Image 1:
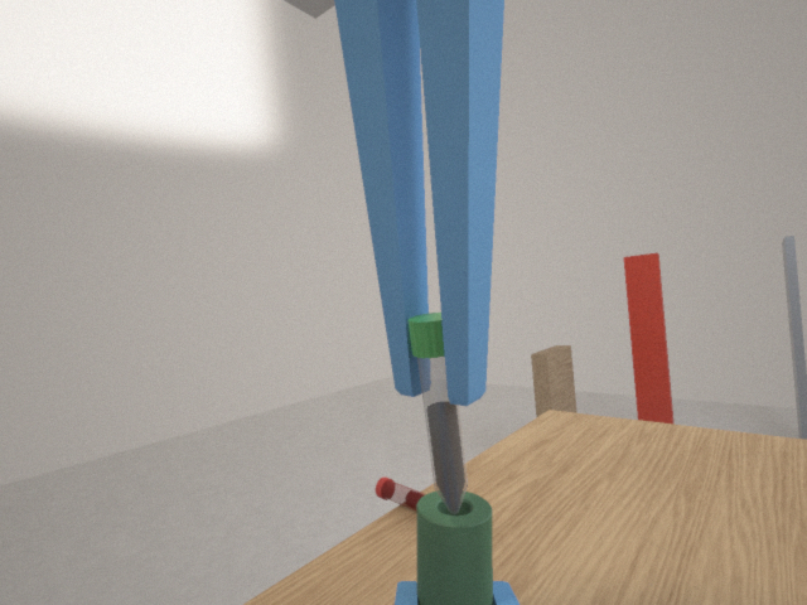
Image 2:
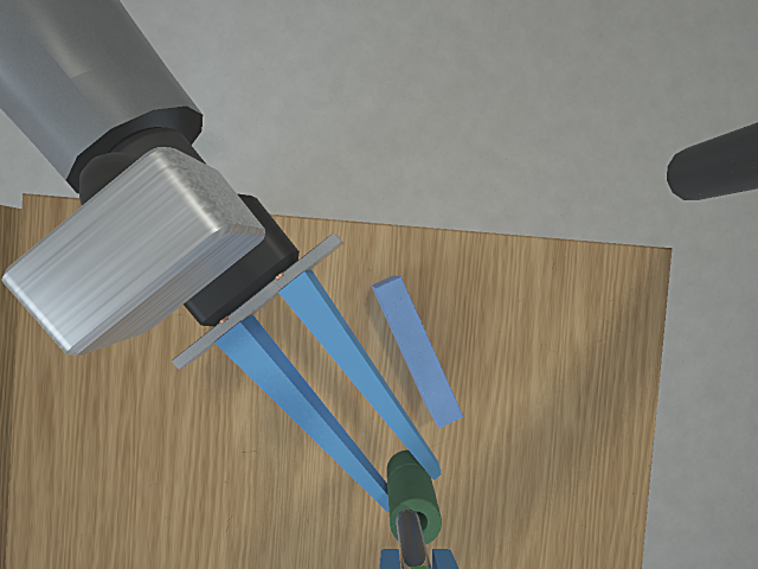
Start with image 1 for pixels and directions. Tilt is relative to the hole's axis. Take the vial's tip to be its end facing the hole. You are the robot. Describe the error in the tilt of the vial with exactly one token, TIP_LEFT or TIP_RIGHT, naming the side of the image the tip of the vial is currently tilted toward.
TIP_RIGHT
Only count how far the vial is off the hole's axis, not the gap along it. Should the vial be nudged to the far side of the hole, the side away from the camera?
Yes
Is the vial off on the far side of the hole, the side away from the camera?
No
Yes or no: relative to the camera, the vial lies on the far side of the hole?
No
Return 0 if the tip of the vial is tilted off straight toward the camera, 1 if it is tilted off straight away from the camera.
1
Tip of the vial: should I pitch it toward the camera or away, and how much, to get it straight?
Toward, 10°
